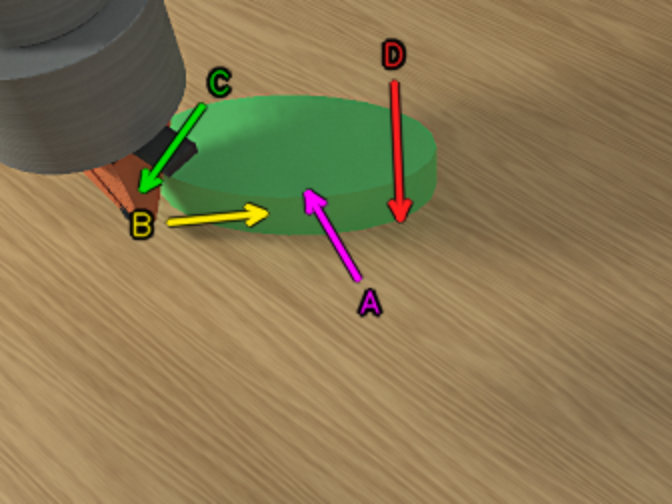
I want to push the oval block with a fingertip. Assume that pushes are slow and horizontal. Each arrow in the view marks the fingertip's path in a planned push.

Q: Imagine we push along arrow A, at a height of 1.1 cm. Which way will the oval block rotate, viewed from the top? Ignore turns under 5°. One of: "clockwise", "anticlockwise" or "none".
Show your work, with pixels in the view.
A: The push goes from (357, 278) to (308, 193).
In the view, it goes mostly up.
The center of mass is at (292, 164). Projected to the push's height, it's at (293, 168).
The push's line passes through the center of mass.
Pushing up, through the center of mass, slides it with almost no turn.
Answer: none
